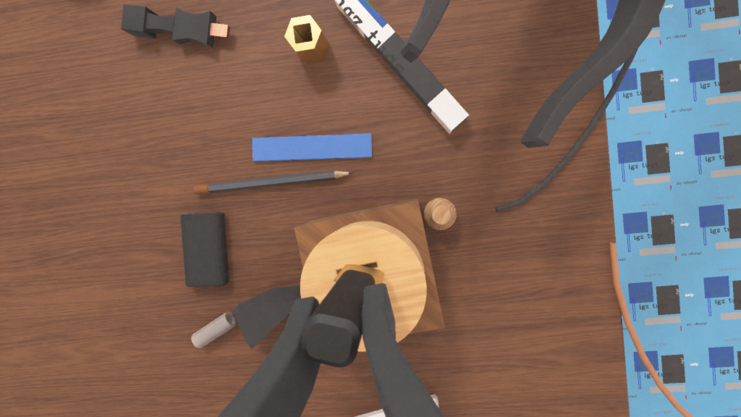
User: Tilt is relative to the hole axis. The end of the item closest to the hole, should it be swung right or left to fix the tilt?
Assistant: It should be swung right.
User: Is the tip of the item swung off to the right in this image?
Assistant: No.
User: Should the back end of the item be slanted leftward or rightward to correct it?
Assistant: It should be slanted leftward.
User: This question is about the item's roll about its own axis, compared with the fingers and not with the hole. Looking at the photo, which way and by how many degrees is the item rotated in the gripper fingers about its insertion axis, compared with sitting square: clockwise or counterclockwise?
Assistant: clockwise, 24°
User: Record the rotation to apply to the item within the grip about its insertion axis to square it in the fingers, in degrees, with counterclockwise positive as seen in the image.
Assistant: +24°
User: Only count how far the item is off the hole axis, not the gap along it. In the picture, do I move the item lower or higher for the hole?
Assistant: Move it lower in the picture.
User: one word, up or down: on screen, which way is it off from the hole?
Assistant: up
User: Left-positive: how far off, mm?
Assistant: -5.7 mm
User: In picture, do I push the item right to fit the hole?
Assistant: No
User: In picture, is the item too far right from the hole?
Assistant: Yes
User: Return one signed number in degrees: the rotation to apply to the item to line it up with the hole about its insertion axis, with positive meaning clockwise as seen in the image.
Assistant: -24
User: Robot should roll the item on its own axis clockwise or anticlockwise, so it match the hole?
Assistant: anticlockwise
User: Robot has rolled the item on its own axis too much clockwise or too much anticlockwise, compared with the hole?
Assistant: clockwise
